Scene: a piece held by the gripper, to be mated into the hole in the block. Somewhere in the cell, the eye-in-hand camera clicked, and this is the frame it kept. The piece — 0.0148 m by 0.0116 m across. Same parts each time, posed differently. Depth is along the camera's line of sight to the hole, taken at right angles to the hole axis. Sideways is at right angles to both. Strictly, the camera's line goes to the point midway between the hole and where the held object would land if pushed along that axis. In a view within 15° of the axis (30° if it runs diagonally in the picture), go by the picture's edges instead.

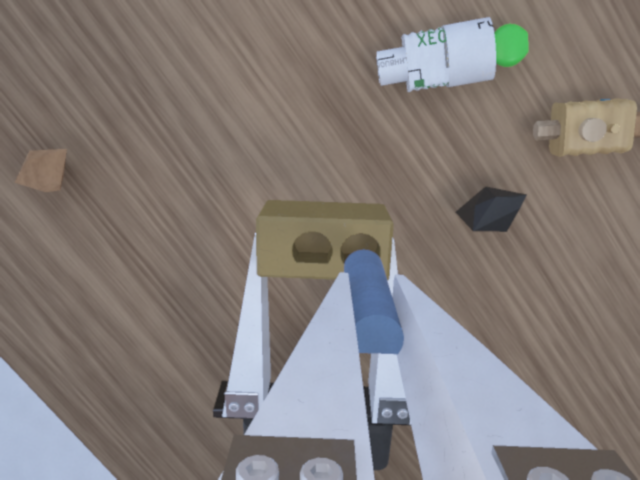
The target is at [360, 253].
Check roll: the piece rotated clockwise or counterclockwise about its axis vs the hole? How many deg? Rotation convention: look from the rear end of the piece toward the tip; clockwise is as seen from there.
0°
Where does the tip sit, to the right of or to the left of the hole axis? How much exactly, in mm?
0.0 mm
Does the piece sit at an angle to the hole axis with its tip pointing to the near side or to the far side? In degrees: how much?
0°
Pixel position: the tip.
[363, 268]
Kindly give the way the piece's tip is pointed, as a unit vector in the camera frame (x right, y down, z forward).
[0.02, -0.29, 0.96]

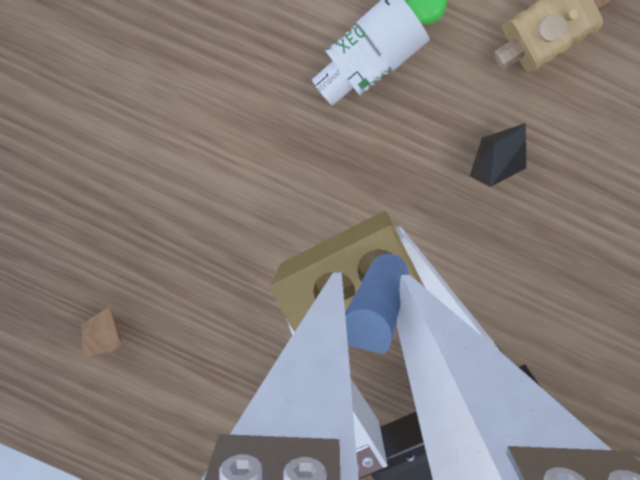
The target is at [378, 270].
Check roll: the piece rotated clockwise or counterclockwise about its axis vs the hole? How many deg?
35° clockwise
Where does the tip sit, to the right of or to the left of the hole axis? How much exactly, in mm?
3.6 mm right
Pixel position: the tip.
[389, 272]
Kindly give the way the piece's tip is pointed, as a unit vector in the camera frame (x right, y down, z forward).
[0.25, -0.24, 0.94]

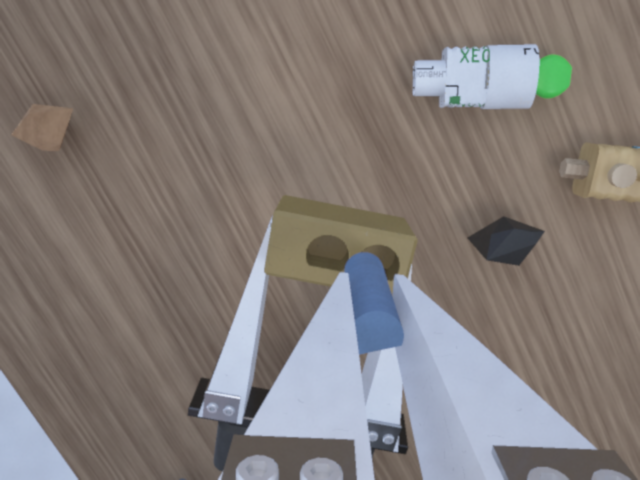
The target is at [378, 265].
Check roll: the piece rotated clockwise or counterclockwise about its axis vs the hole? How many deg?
25° counterclockwise
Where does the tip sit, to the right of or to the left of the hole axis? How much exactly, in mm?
5.7 mm left
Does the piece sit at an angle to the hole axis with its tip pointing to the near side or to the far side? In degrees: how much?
1° to the far side
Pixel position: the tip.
[363, 270]
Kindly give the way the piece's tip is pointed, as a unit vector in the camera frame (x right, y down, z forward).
[0.03, -0.25, 0.97]

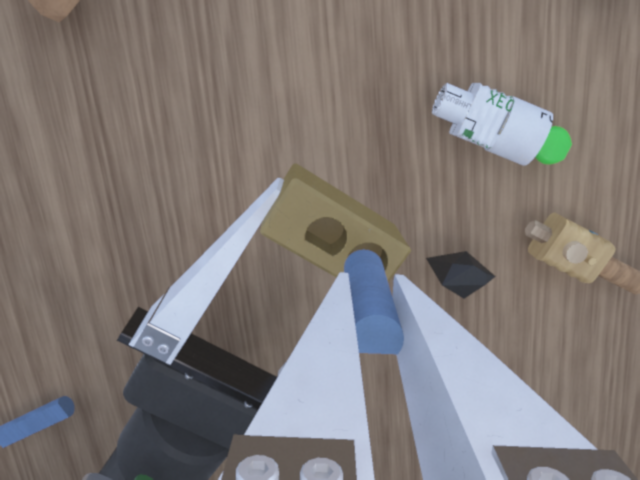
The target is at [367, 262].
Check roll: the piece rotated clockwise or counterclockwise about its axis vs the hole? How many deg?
31° counterclockwise
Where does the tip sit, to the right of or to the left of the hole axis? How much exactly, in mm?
2.3 mm left
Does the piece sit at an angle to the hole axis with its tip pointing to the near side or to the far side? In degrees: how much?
4° to the far side
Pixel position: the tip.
[363, 268]
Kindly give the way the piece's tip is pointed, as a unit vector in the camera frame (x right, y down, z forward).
[0.02, -0.29, 0.96]

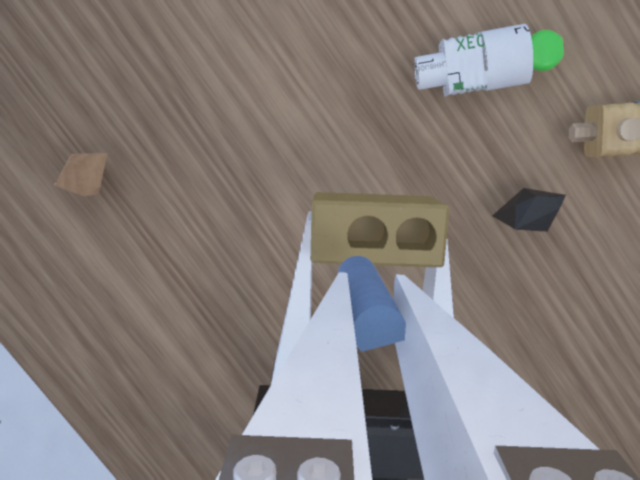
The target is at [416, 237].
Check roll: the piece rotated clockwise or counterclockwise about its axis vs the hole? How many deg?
17° counterclockwise
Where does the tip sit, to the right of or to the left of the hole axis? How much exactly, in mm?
25.4 mm left
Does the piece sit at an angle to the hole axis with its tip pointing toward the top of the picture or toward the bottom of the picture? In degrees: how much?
0°
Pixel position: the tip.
[357, 274]
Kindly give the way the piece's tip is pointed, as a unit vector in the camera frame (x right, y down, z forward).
[-0.03, -0.20, 0.98]

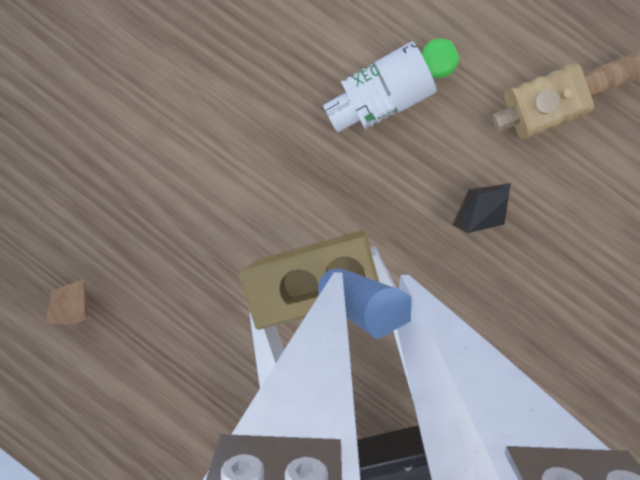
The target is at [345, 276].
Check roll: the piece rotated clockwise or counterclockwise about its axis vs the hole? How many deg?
9° counterclockwise
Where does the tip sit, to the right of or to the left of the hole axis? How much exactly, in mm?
2.6 mm left
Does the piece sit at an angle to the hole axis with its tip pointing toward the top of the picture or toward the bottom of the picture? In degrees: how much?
4° down
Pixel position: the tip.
[337, 287]
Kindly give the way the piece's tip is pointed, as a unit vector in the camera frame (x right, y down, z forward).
[-0.22, -0.04, 0.97]

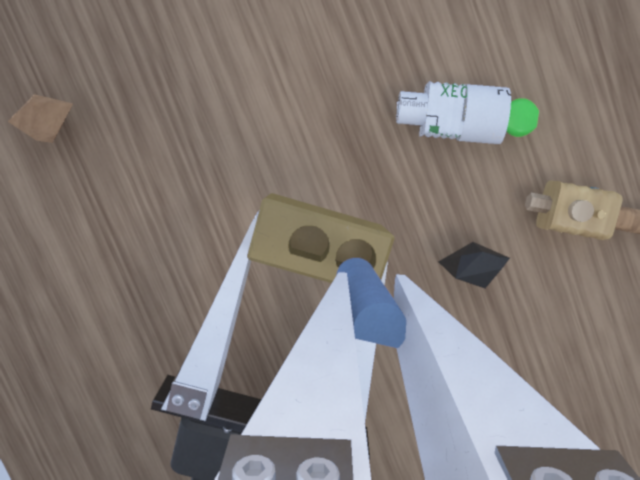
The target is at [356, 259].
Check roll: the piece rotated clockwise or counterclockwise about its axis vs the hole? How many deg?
2° counterclockwise
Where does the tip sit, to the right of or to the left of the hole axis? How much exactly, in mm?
1.6 mm left
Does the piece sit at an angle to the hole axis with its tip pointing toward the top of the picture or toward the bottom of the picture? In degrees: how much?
1° up
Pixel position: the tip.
[355, 276]
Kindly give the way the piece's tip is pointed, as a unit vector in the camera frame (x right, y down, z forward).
[-0.05, -0.18, 0.98]

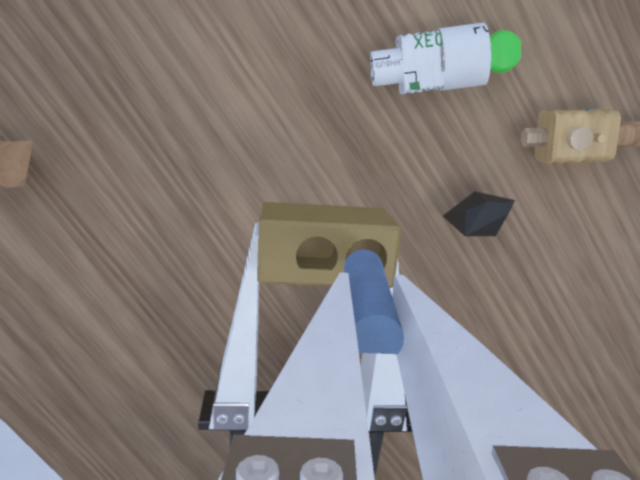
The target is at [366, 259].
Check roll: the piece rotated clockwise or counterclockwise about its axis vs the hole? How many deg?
2° counterclockwise
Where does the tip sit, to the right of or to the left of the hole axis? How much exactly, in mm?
2.7 mm left
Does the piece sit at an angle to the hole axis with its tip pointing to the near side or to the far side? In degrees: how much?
3° to the far side
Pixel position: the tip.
[363, 268]
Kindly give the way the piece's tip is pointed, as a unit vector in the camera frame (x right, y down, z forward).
[0.02, -0.29, 0.96]
